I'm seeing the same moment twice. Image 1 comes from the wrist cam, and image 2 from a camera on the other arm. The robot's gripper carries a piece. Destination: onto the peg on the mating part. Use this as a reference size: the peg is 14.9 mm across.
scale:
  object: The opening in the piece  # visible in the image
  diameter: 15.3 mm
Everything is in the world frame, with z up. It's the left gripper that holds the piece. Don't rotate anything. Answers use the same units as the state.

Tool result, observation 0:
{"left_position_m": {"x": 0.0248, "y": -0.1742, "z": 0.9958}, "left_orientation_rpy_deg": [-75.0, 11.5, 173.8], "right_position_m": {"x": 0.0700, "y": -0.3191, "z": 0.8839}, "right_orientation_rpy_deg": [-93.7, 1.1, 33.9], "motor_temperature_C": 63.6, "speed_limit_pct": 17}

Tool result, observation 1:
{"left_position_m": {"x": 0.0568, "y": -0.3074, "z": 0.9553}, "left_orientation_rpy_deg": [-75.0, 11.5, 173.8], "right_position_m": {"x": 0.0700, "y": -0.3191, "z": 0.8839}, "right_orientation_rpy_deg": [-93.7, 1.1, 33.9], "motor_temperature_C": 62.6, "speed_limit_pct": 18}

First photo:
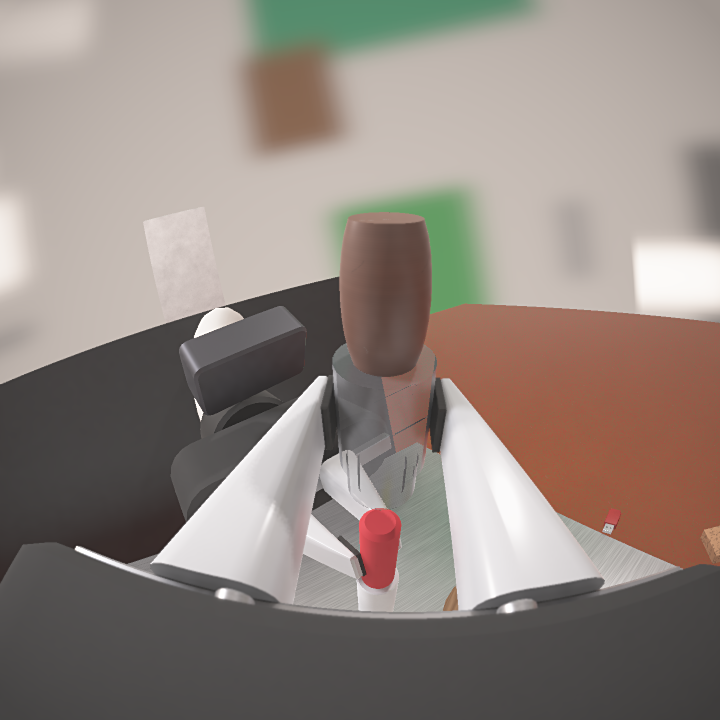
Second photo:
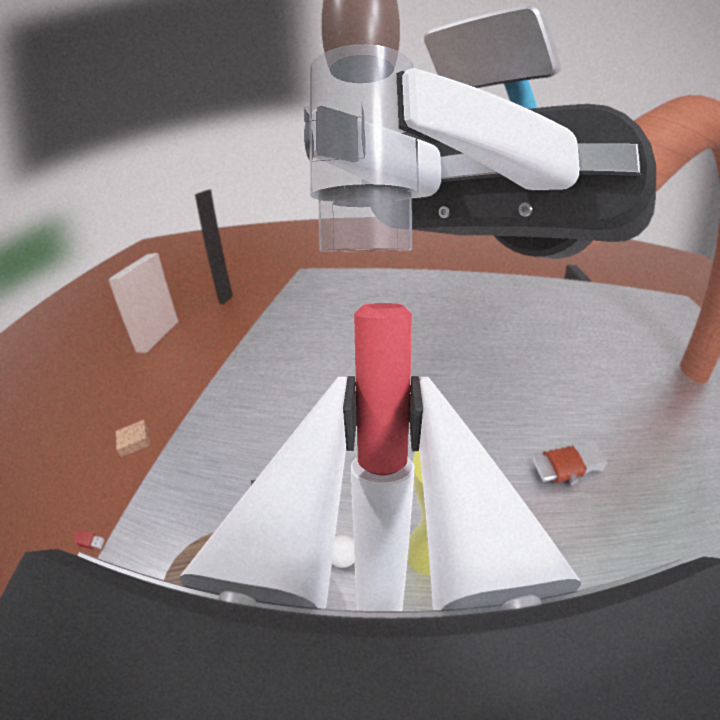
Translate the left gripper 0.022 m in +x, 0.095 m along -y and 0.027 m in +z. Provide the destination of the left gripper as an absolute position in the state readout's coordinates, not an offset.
{"x": 0.0788, "y": -0.4024, "z": 0.9823}
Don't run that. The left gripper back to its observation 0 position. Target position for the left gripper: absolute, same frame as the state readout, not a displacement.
{"x": 0.0248, "y": -0.1742, "z": 0.9958}
